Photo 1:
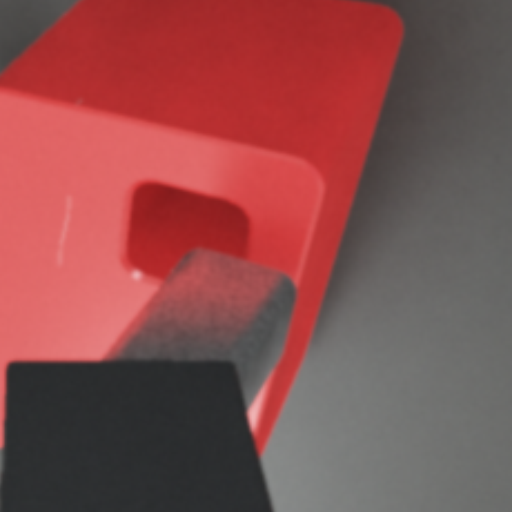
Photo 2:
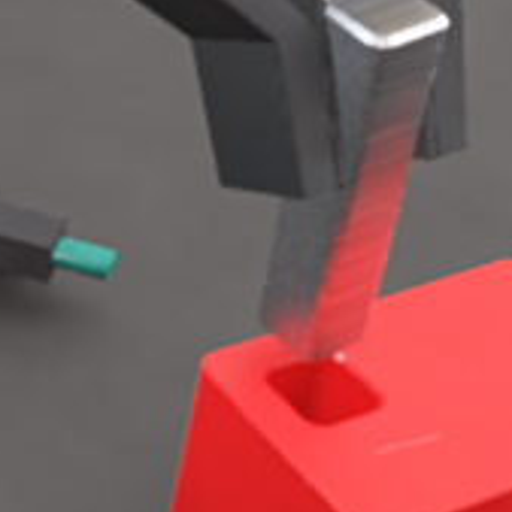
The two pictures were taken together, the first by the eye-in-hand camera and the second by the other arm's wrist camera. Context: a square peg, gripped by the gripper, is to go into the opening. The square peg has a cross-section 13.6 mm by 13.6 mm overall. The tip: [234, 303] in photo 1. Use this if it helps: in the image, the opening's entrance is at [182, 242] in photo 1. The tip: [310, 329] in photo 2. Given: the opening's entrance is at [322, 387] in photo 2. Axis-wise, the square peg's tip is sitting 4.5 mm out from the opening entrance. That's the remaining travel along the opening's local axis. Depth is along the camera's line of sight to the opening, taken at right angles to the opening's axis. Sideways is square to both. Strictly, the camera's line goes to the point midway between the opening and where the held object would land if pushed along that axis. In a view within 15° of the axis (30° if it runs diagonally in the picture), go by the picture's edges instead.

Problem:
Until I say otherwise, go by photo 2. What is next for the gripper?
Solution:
Swing the square peg's back end 6° further from the camera, pivoting on its tip. Turn it 2° clockwise, as seen from its back end. Shift the square peg 4.2 mm to the right and 7.9 mm nearer to the camera. Then push it straight in.
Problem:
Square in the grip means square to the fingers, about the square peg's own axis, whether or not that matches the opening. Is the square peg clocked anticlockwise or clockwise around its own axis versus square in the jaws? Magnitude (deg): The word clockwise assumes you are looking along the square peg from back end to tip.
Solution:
0°
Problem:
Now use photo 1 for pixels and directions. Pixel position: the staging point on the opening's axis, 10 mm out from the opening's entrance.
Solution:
[152, 289]
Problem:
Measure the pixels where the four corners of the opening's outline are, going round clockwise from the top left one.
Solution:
[131, 178], [252, 210], [231, 305], [121, 271]
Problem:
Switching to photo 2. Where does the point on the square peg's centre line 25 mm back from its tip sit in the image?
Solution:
[336, 213]
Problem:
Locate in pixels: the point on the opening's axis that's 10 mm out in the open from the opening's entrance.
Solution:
[336, 339]
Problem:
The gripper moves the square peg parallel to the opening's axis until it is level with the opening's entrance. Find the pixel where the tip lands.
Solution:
[304, 350]
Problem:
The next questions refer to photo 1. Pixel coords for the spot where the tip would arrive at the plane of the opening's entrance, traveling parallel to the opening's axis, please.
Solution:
[246, 281]
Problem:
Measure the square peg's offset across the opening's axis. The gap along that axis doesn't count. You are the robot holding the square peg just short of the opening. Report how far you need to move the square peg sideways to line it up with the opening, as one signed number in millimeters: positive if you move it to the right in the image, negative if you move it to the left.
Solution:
-8.9 mm
